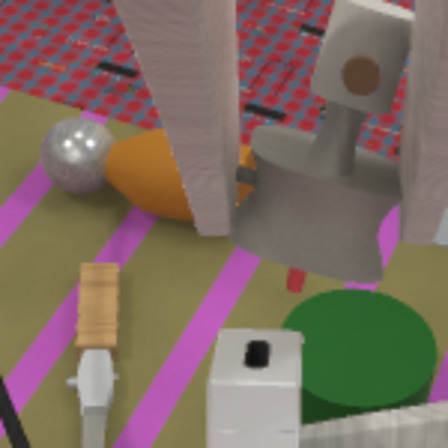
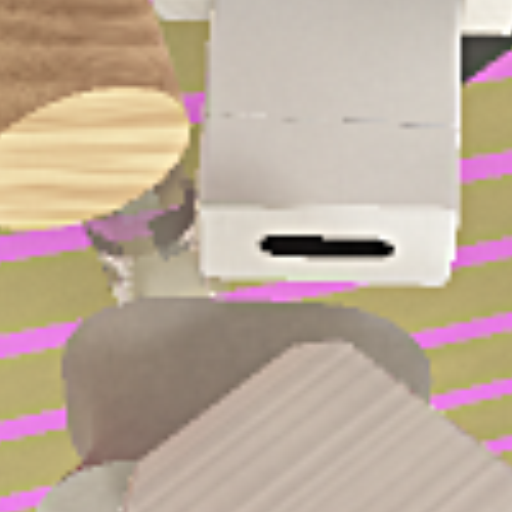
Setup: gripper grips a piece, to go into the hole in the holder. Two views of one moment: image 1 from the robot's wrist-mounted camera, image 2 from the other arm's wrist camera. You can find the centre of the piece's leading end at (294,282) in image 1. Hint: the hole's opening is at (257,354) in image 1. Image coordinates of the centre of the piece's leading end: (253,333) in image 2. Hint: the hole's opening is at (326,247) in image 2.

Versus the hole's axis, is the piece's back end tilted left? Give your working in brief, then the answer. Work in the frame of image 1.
Tip at (294,282)
30 mm back along its center line: (352,90)
If it were straight, that would be at (300,81)
The difference has a component of 52.0 px right
At about 7.14 px/mm, that's 52.0 / 7.14 = 7.3 mm
Its back end leans asin(7.3 / 30) = 14° that way, so its tip points left
Answer: no
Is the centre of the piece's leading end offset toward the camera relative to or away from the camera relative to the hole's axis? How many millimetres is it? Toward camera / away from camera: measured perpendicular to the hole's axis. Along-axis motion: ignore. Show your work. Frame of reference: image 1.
Image 1: tip at (294,282), hole at (257,354)
Image 2: tip at (253,333), hole at (326,247)
Let g be the gap along the axis, d the offset away from image 1's camera, and s the offset to the right in image 1
s ≈ 5.1 mm
In image 1 it looks 10.7 mm out along the axis: 0.92 g + 0.4 d - 0.01 s = 10.7
In image 2 it looks -4.9 mm across the axis (right is positive): -1.0 d - 0.04 s = -4.9
Solving: g = 9.6 mm, d = 4.7 mm
Answer: away, 4.7 mm
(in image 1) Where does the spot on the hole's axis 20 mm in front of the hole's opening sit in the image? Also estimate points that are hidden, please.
(260,224)
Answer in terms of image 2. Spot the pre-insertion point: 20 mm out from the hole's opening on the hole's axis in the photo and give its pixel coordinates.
(315,495)
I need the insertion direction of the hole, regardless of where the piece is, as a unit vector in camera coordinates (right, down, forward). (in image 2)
[0.01, -0.86, 0.51]
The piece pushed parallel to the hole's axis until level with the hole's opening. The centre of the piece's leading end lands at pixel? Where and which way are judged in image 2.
(261,215)
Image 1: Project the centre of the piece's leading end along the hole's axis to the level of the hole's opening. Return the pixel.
(292,342)
